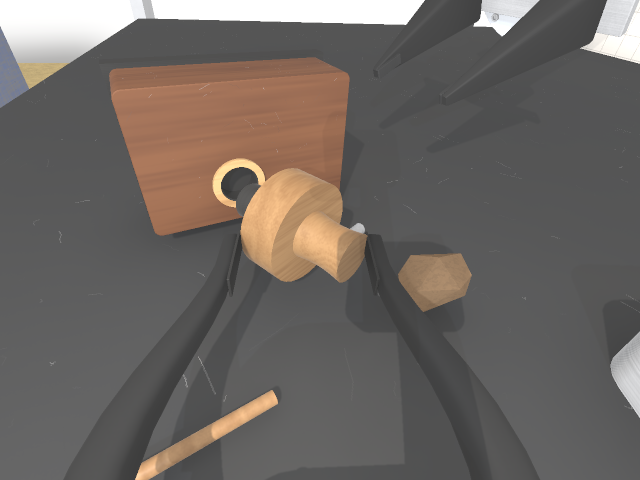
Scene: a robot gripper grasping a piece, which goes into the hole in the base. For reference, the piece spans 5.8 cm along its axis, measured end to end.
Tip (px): (249, 199)
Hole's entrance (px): (240, 184)
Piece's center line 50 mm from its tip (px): (335, 248)
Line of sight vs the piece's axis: 49°
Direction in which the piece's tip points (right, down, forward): [-0.77, -0.44, 0.46]
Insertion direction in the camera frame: [-0.45, -0.58, 0.68]
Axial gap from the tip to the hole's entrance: 15.2 mm
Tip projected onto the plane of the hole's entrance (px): (240, 184)

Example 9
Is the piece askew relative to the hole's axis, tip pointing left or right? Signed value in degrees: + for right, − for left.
-22

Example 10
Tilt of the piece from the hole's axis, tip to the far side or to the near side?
Near side

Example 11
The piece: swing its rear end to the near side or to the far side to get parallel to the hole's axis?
Near side
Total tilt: 24°
